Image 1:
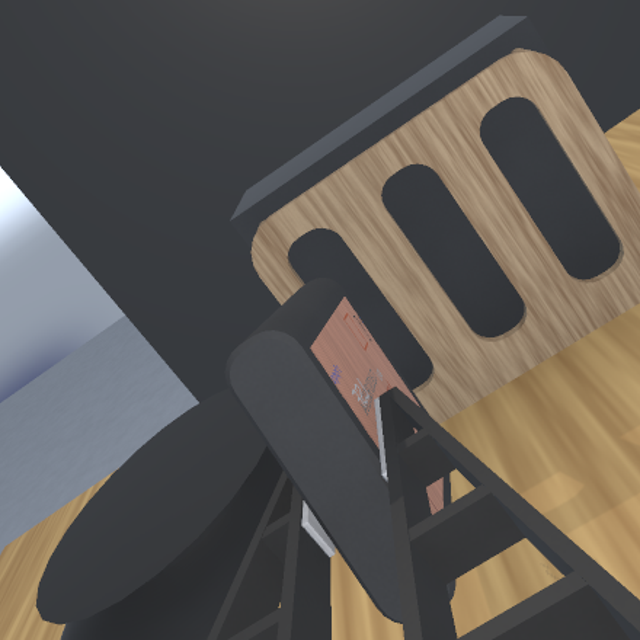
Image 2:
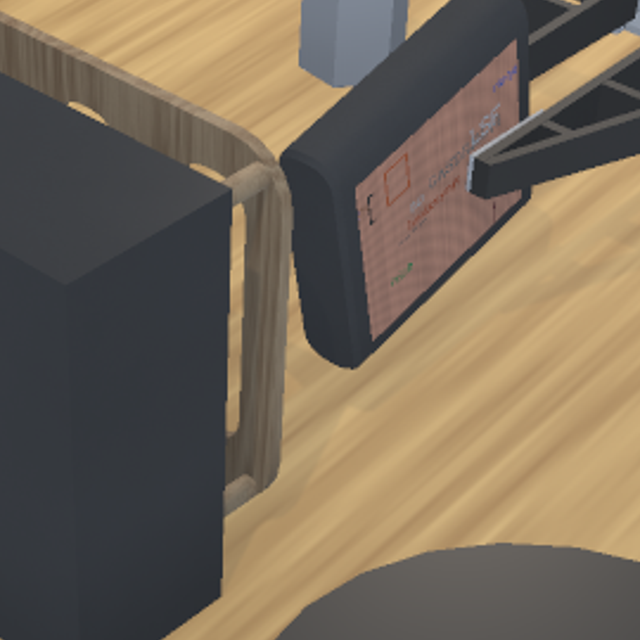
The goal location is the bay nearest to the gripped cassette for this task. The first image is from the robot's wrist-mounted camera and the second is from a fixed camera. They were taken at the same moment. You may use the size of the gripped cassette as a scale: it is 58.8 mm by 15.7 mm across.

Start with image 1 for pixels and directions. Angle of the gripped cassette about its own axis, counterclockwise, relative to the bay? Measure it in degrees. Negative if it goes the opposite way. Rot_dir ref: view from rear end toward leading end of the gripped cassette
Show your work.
Across its leading end, its midline runs from (308, 287) to (430, 467)
Matched to the bay, that would run from (308, 287) to (429, 468)
So it's rolled about 1° counterclockwise
Final answer: 1

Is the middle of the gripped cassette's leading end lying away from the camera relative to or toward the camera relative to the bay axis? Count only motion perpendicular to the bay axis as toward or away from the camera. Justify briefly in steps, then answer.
Image 1: leading end at (369, 377), bay at (362, 315)
Image 2: leading end at (317, 268), bay at (218, 300)
Let g be the gap along the axis, d the offset away from image 1's camera, and s the offset to the right in image 1
s ≈ 0.6 mm
In image 1 it looks 15.9 mm out along the axis: 0.41 g + 0.91 d = 15.9
In image 2 it looks 20.3 mm out along the axis: 0.8 g - 0.16 d - 0.58 s = 20.3
Solving: g = 26.9 mm, d = 5.4 mm
Final answer: away

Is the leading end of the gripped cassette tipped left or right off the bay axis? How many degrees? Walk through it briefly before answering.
Leading end at (369, 377)
50 mm back along its center line: (345, 455)
If it were straight, that would be at (378, 506)
The difference has a component of 29.2 px left
At about 5.21 px/mm, that's 29.2 / 5.21 = 5.6 mm
Its rear end leans asin(5.6 / 50) = 6° that way, so its leading end points right
Final answer: 6 deg right

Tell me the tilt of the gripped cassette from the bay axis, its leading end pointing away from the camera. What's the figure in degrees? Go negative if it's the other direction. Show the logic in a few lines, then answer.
Leading end at (369, 377)
50 mm back along its center line: (345, 455)
If it were straight, that would be at (378, 506)
The difference has a component of 47.6 px toward the camera
At about 4.5 px/mm, that's 47.6 / 4.5 = 10.6 mm
Its rear end leans asin(10.6 / 50) = 12° that way, so its leading end points away from the camera
Final answer: 12

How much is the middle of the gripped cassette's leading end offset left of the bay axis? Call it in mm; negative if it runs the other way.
-0.6
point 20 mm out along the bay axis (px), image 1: (364, 346)
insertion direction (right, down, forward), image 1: [-0.01, -0.26, 0.97]
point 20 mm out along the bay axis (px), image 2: (287, 258)
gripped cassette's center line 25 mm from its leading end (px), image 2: (396, 194)
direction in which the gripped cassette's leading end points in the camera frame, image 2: [-0.68, 0.65, -0.33]
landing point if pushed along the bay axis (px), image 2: (226, 325)
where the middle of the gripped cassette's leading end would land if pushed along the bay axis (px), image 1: (365, 332)
